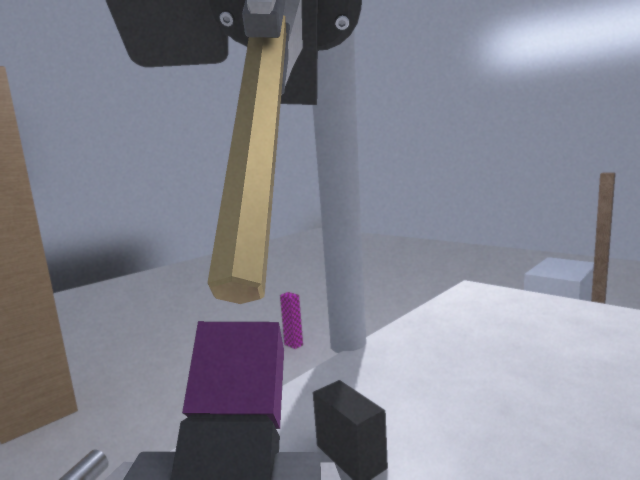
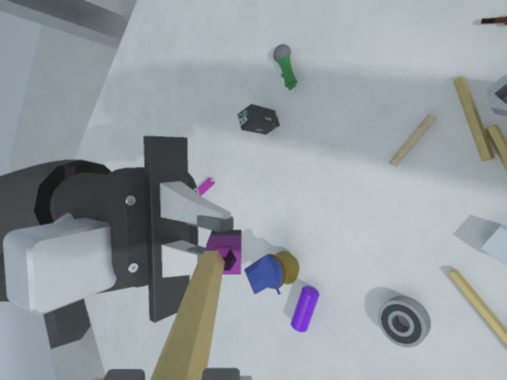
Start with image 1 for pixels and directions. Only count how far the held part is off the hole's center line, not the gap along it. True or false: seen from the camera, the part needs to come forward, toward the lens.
False
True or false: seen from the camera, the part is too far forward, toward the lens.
True
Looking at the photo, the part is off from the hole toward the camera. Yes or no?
Yes
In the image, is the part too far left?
Yes
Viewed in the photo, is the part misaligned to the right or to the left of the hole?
Left
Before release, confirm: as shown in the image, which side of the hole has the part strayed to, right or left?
Left
